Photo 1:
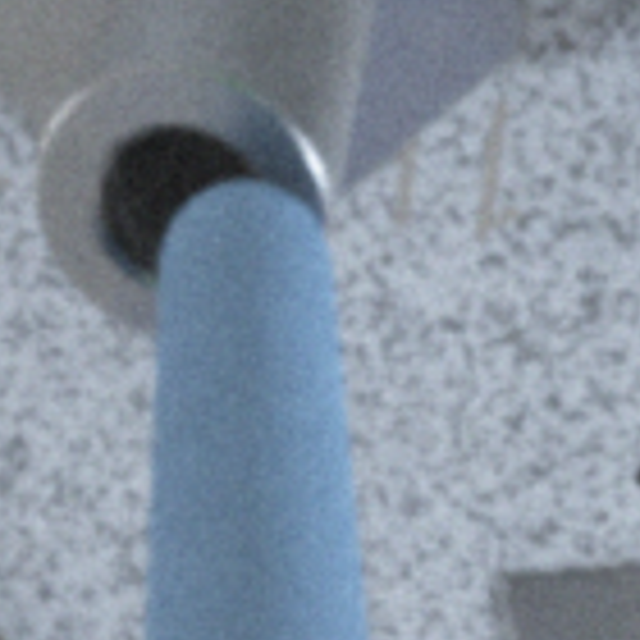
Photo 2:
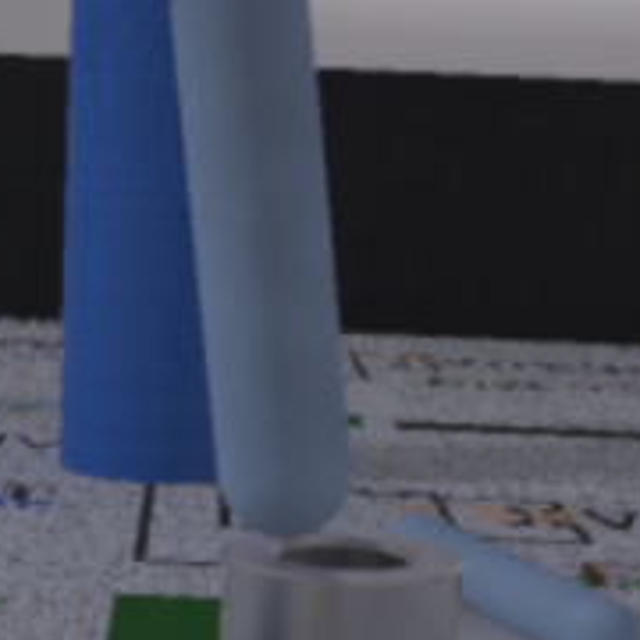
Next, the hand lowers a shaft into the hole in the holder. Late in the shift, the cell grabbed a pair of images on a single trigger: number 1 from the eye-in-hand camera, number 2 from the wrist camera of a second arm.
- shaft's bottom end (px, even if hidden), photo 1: (245, 229)
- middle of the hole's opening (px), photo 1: (181, 214)
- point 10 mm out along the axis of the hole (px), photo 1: (164, 267)
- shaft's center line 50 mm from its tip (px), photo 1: (254, 564)
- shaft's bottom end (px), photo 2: (291, 535)
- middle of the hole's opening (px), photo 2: (343, 552)
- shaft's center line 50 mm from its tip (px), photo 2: (250, 118)
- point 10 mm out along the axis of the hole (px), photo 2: (348, 471)
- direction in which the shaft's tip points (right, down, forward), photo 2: [0.10, 0.98, 0.17]
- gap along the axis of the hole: 1.9 mm
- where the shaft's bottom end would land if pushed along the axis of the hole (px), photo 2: (290, 551)
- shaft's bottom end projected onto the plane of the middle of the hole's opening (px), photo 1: (248, 219)

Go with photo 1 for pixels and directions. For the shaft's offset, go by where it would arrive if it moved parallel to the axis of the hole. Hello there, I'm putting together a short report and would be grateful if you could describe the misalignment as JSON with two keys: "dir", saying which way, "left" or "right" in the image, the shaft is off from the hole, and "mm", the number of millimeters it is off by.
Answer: {"dir": "right", "mm": 6.2}

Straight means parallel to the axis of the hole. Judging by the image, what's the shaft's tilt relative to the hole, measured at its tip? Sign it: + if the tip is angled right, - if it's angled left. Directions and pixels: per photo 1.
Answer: -8.2°

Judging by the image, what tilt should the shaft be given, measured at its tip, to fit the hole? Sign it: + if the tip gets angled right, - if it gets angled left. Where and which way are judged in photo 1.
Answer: 8.2°

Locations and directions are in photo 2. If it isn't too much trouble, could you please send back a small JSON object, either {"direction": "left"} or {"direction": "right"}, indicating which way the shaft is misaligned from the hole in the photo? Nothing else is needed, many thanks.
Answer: {"direction": "left"}

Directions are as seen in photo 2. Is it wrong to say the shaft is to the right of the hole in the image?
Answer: Yes
